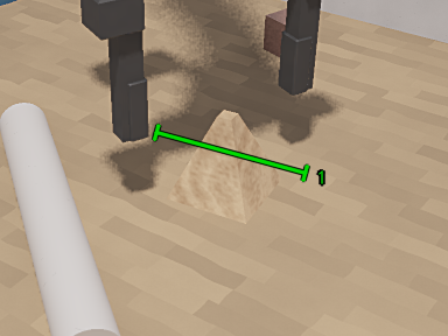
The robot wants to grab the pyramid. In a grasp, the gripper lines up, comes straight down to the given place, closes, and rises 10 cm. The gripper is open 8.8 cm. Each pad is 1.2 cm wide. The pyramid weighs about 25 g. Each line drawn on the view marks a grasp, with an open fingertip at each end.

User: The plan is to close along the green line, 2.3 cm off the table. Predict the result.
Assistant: It's held firmly, and lifts cleanly.
